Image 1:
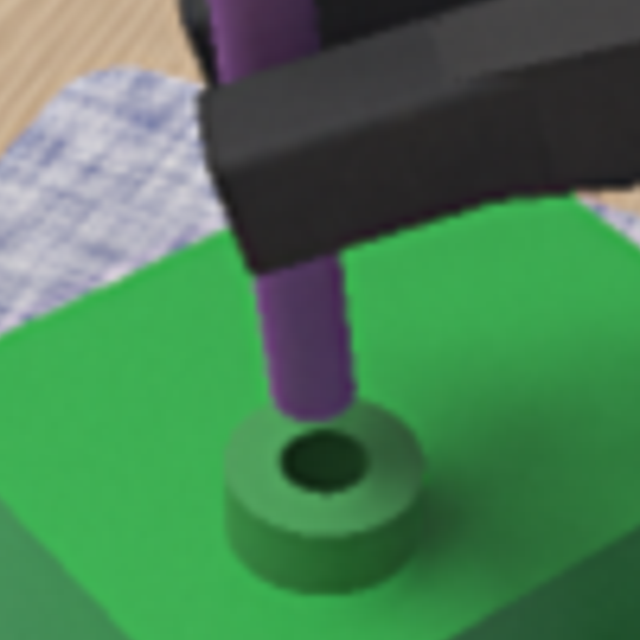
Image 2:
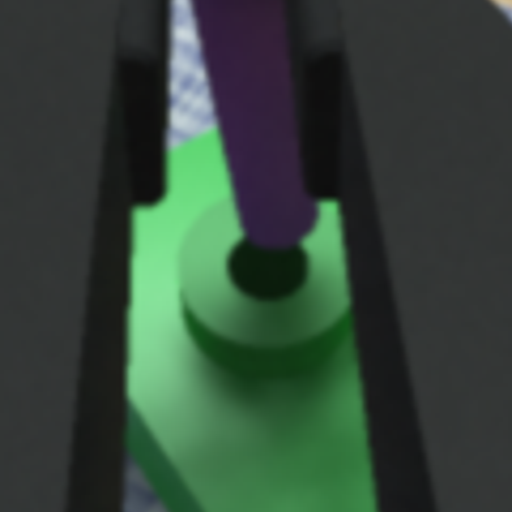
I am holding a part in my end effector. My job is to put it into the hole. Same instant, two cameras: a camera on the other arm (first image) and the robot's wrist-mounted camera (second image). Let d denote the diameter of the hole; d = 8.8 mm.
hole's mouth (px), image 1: (324, 461)
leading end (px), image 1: (313, 389)
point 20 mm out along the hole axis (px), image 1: (328, 303)
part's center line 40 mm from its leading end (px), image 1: (272, 76)
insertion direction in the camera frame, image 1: [0.01, 0.73, 0.68]
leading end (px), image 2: (278, 215)
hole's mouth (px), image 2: (268, 264)
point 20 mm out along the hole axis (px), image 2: (267, 160)
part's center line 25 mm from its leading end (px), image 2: (246, 38)
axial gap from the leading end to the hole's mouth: 0.85 cm
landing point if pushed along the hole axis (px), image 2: (278, 256)
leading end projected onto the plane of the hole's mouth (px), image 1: (312, 454)

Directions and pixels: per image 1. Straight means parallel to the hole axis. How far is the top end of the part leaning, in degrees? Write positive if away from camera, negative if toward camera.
-7°

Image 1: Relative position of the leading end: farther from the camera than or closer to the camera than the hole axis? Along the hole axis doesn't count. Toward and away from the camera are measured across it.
farther

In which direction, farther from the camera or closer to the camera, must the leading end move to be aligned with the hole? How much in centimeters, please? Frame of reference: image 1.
closer, 0.10 cm

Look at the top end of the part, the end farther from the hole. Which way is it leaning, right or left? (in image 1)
Left

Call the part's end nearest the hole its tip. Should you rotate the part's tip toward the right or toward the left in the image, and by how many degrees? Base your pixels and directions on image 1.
Toward the left, 6°

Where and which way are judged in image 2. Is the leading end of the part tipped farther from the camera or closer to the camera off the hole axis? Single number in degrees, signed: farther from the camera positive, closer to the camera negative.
-6

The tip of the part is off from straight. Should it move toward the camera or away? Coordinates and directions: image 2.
away
